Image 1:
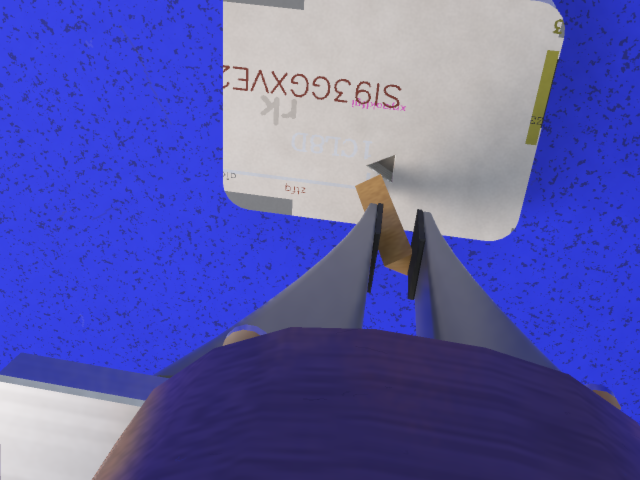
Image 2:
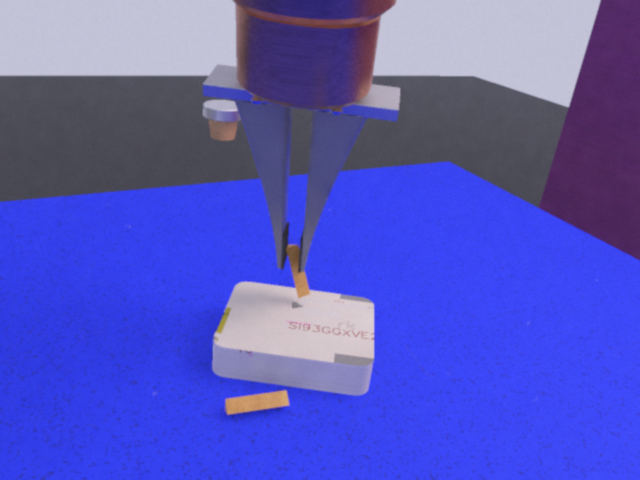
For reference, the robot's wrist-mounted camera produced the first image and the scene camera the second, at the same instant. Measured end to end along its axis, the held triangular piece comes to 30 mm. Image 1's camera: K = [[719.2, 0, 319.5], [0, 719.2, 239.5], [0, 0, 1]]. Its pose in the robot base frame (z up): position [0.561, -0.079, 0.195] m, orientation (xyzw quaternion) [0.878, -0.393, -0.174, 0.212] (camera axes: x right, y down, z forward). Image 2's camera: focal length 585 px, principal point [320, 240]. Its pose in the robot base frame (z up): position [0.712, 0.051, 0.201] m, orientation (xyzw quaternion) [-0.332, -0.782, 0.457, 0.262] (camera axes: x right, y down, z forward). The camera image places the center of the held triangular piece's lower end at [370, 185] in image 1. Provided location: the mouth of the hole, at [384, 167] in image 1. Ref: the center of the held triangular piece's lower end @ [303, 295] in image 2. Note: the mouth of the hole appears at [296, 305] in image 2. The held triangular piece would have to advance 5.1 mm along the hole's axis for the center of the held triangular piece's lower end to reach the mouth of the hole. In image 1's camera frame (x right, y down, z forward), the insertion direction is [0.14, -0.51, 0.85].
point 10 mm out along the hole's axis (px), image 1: [382, 184]
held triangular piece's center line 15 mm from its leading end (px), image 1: [385, 223]
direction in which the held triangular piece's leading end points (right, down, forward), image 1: [-0.20, -0.68, 0.70]
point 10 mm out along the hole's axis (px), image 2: [297, 290]
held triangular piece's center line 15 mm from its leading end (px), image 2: [296, 270]
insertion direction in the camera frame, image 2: [-0.11, 0.89, 0.44]
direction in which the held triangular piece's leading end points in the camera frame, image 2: [0.22, 0.95, 0.22]
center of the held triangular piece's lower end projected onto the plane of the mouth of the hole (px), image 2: [302, 303]
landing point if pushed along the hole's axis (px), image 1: [372, 176]
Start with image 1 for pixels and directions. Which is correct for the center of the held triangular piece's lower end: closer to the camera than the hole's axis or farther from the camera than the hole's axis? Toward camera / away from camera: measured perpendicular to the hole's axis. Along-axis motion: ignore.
farther
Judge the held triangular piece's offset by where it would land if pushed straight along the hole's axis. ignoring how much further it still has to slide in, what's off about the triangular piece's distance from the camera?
it's too far
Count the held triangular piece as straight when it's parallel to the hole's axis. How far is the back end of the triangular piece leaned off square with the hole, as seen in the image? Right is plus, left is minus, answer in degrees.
20°
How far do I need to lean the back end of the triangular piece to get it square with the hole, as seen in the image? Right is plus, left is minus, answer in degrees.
-20°
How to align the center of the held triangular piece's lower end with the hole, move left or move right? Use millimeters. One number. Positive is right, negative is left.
2.9
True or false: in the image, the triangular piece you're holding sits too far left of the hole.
True
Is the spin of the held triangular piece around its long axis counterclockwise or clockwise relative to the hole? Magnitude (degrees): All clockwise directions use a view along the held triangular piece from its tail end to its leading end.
2 degrees clockwise
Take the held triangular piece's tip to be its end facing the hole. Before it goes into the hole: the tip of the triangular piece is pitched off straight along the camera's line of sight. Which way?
Toward the lens
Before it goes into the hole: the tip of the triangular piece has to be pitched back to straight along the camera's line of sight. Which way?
Away from the lens
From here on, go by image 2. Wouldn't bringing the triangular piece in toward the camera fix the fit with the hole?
Yes
